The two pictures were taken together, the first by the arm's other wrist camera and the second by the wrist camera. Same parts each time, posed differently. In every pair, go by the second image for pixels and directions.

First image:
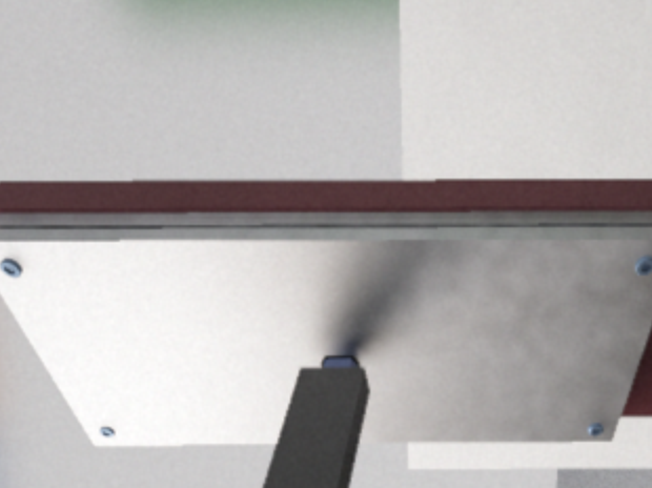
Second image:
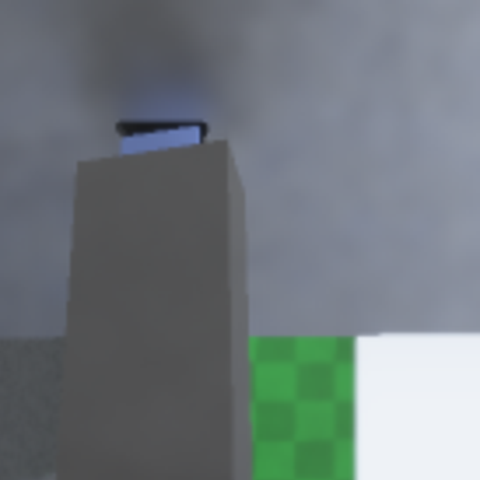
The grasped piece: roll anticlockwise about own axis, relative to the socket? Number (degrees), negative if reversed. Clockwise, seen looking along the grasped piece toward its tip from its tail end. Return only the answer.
6

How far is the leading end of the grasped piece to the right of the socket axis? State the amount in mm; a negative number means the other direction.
0

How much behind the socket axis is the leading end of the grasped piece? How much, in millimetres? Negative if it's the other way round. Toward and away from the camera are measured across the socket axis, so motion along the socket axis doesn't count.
0
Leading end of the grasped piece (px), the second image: [163, 139]

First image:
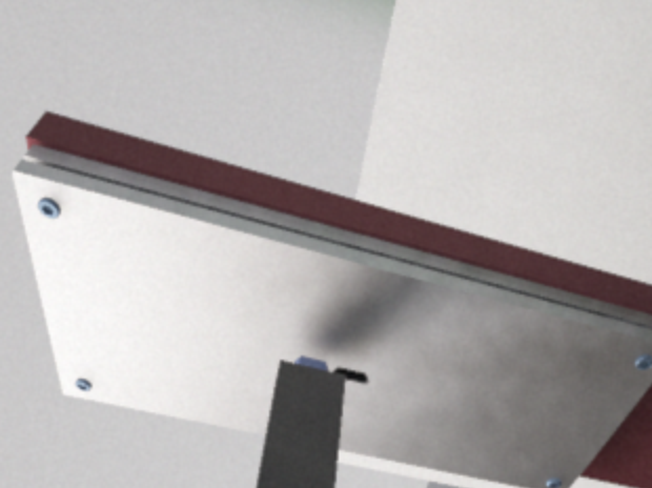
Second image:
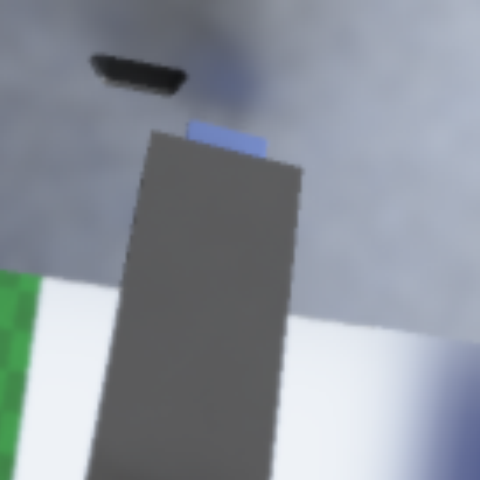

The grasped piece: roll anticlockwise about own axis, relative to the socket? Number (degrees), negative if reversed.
-3

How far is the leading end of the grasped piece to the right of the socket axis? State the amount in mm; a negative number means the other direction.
9

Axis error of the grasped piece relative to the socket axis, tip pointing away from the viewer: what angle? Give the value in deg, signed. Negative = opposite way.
-1

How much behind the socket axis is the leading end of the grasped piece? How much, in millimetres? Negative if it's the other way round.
4
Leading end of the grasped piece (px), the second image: [226, 137]
